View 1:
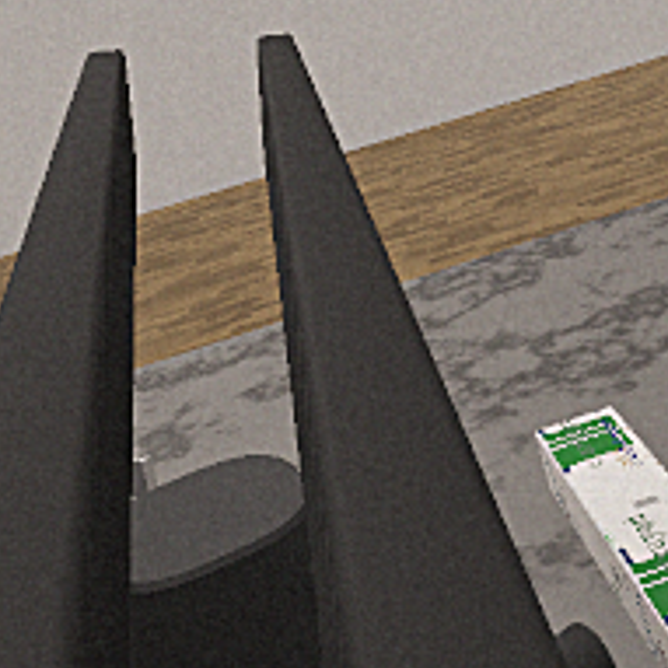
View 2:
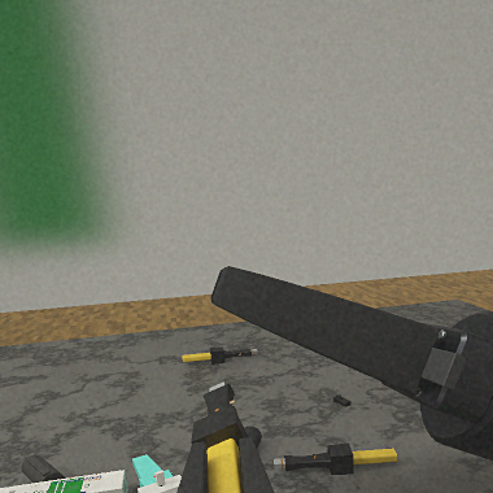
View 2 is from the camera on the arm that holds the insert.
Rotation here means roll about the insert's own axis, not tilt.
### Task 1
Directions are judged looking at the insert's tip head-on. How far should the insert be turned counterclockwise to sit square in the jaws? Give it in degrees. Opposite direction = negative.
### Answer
20
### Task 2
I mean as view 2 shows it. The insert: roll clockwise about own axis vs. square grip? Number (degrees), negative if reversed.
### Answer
-20
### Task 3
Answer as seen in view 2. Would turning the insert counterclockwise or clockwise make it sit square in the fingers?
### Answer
clockwise
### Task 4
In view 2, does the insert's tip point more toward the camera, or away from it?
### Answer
away
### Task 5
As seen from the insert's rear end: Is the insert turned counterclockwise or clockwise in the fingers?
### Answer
counterclockwise
